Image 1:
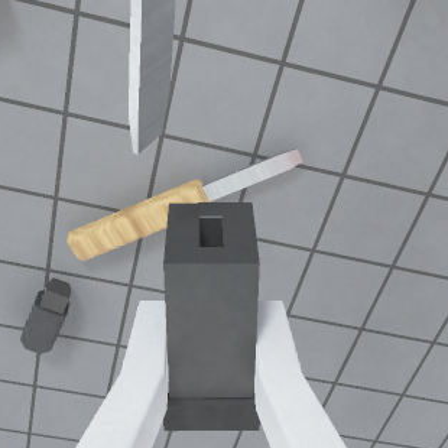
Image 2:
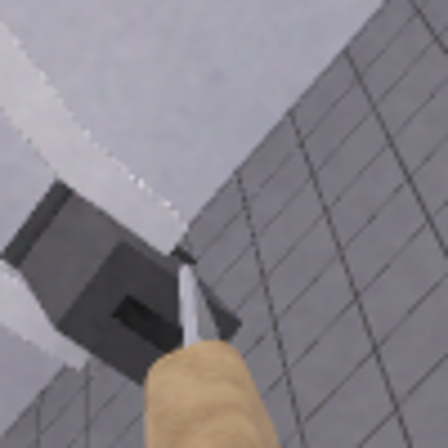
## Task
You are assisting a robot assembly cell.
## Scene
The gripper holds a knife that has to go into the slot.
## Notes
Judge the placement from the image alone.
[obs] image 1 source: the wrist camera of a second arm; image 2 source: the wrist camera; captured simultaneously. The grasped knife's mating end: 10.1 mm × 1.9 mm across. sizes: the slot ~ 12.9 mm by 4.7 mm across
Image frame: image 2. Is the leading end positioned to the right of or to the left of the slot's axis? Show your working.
Leading end at [196, 289], slot at [149, 326]
Gap along the axis ≈ 21.3 mm
Pushed straight in, it lands at [159, 248]
Its miss has a component of 9.5 px right
Scale that way ≈ 5.92 px/mm
Offset = 9.5 / 5.92 = 1.6 mm
Answer: Right

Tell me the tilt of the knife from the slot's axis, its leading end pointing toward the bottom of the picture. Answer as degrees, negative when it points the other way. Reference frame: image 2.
3

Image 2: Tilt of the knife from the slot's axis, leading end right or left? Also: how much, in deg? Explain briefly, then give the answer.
Leading end at [196, 289]
50 mm back along its center line: [210, 397]
If it were straight, that would be at [310, 415]
The difference has a component of 97.0 px left
At about 7.93 px/mm, that's 97.0 / 7.93 = 12.2 mm
Its tail end leans asin(12.2 / 50) = 14° that way, so its leading end points right
Answer: Right, 14 degrees

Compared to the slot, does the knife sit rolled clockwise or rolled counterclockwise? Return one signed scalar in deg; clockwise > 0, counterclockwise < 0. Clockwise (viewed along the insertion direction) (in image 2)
29

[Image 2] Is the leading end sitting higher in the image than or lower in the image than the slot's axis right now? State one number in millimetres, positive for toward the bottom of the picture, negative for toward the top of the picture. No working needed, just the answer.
-13.3

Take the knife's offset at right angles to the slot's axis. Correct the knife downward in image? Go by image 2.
Yes
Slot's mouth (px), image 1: [211, 230]
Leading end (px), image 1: [147, 143]
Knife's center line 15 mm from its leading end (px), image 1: [151, 65]
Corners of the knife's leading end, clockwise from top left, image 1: [133, 152], [157, 132], [161, 133], [137, 154]
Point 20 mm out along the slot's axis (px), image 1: [211, 136]
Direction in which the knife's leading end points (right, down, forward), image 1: [-0.11, 0.65, 0.76]
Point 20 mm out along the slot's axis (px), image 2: [182, 369]
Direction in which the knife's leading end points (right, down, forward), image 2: [0.03, -0.19, 0.98]
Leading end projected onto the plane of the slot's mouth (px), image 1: [153, 247]

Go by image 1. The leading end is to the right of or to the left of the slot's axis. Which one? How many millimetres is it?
Left, 11.7 mm

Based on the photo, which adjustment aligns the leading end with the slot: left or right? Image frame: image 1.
Right
